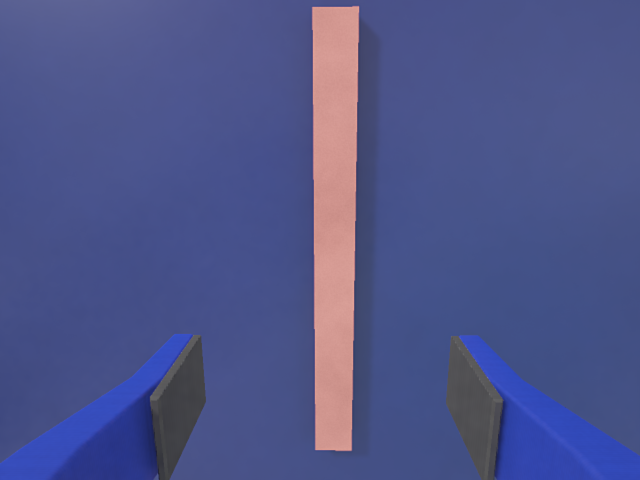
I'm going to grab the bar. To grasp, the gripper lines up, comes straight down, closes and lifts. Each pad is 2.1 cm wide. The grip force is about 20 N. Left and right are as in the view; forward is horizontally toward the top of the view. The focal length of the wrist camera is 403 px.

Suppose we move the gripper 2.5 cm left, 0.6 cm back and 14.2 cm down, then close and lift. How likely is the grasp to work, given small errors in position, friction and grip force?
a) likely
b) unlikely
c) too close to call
b

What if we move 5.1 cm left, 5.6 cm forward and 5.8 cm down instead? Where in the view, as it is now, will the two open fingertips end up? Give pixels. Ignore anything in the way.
(110, 157) and (283, 157)

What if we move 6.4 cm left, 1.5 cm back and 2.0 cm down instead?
(37, 375) and (237, 377)
